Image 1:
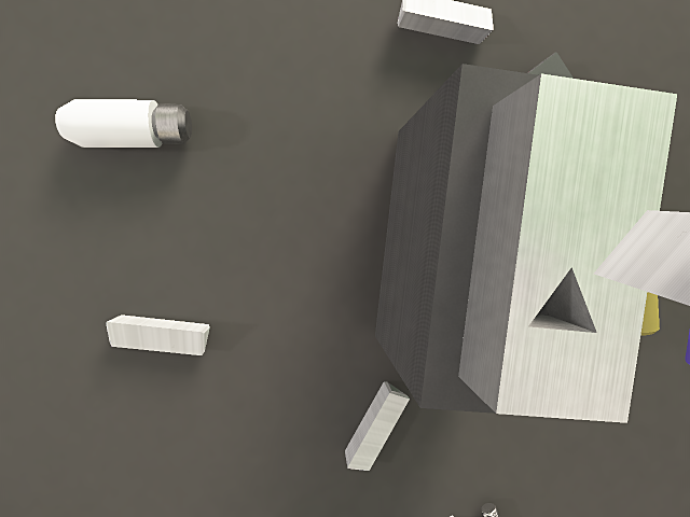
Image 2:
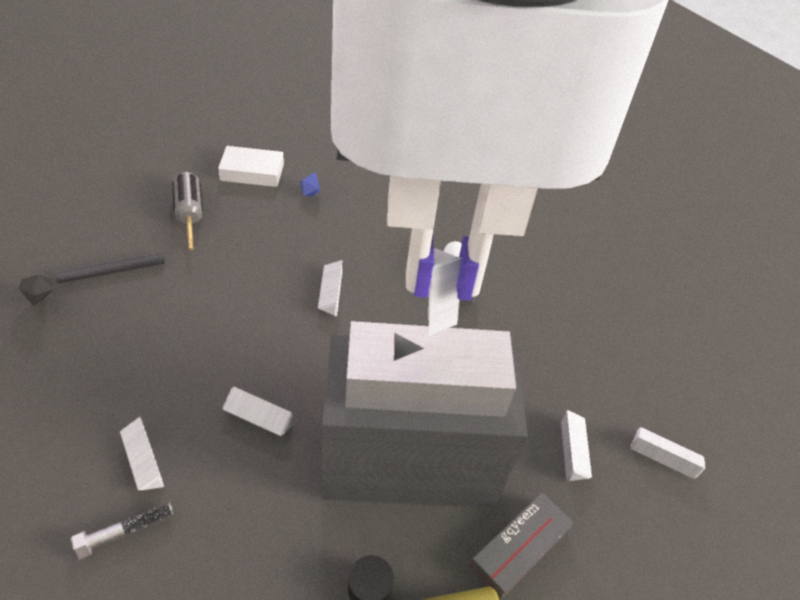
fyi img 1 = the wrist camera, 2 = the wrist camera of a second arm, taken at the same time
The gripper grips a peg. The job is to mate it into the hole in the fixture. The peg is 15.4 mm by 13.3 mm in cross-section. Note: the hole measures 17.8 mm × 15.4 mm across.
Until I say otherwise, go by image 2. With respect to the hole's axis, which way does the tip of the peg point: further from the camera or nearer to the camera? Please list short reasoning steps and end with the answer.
Tip at (438, 325)
30 mm back along its center line: (440, 278)
If it were straight, that would be at (446, 284)
The difference has a component of 4.6 px further from the camera
At about 1.67 px/mm, that's 4.6 / 1.67 = 2.8 mm
Its back end leans asin(2.8 / 30) = 5° that way, so its tip points nearer to the camera
Answer: nearer
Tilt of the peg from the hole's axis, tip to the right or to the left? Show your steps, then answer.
Tip at (438, 325)
30 mm back along its center line: (440, 278)
If it were straight, that would be at (446, 284)
The difference has a component of 7.0 px to the left
At about 2.25 px/mm, that's 7.0 / 2.25 = 3.1 mm
Its back end leans asin(3.1 / 30) = 6° that way, so its tip points to the right
Answer: right
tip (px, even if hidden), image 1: (633, 255)
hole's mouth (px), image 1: (565, 309)
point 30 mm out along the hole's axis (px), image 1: (669, 341)
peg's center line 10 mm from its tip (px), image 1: (670, 263)
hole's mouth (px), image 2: (404, 347)
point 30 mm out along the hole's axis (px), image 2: (410, 309)
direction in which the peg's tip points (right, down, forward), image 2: [0.00, 0.73, 0.69]
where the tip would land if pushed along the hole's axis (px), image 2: (433, 349)
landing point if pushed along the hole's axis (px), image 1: (574, 250)
